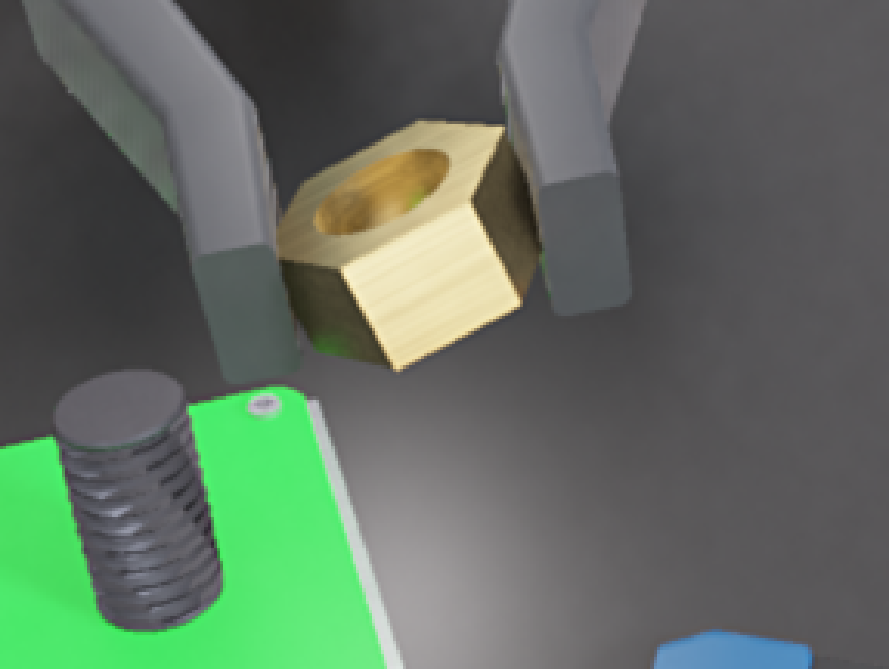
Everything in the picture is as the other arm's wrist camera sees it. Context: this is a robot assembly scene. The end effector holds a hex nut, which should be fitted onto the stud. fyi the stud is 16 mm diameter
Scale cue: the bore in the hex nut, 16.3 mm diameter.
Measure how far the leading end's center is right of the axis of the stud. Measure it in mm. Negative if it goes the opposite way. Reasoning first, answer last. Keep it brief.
Leading end at x=435, y=291, stud at x=117, y=405
Gap along the axis ≈ 8.8 mm
Pushed straight on, it lands at x=445, y=358
Its miss has a component of 330.7 px right
Scale that way ≈ 8.93 px/mm
Offset = 330.7 / 8.93 = 37.0 mm
So: +37.0
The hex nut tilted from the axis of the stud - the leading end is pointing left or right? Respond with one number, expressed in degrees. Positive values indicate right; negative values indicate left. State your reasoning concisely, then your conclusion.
Leading end at x=435, y=291
10 mm back along its center line: x=396, y=218
If it were straight, that would be at x=423, y=212
The difference has a component of 26.9 px left
At about 9.19 px/mm, that's 26.9 / 9.19 = 2.9 mm
Its tail end leans asin(2.9 / 10) = 17° that way, so its leading end points right
So: +17
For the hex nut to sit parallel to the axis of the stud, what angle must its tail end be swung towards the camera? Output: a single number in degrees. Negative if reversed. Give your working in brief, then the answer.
If it were straight, the hex nut would be seen about 60° from end-on
It's seen about 64° from end-on
Its tail end leans 64 - 60 = 4° farther from the camera, so its leading end points closer to the camera
So: +4
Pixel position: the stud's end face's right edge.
x=181, y=392
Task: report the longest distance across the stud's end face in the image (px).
130
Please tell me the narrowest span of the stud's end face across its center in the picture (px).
67
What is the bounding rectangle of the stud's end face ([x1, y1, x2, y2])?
[53, 369, 181, 442]
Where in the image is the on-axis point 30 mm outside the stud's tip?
x=62, y=169
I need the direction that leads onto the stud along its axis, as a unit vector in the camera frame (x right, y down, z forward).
[0.13, 0.88, 0.46]
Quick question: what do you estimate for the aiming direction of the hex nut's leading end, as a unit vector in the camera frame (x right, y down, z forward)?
[0.42, 0.81, 0.41]
